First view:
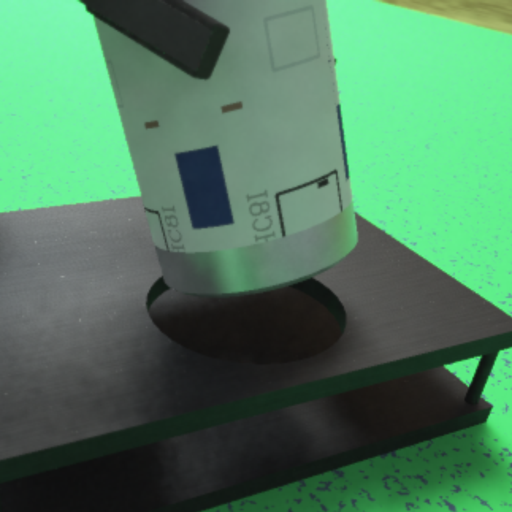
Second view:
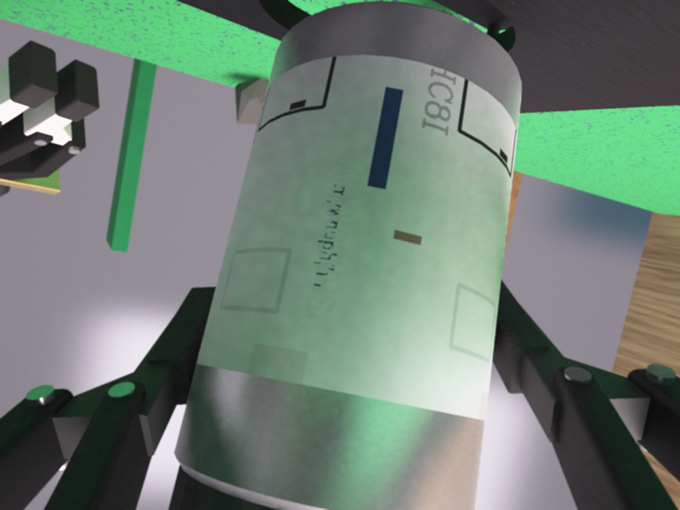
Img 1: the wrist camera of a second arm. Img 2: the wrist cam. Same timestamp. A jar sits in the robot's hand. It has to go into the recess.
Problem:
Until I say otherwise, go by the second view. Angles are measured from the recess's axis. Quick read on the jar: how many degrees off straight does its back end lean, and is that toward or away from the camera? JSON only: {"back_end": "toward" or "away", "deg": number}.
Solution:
{"back_end": "toward", "deg": 20}

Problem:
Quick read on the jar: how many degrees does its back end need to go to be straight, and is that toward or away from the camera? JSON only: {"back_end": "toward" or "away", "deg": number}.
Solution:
{"back_end": "away", "deg": 20}

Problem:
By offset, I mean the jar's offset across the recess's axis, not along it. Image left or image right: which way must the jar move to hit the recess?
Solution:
Image left

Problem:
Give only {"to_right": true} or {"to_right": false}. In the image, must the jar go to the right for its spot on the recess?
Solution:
{"to_right": false}

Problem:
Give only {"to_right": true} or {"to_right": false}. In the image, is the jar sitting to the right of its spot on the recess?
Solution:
{"to_right": true}
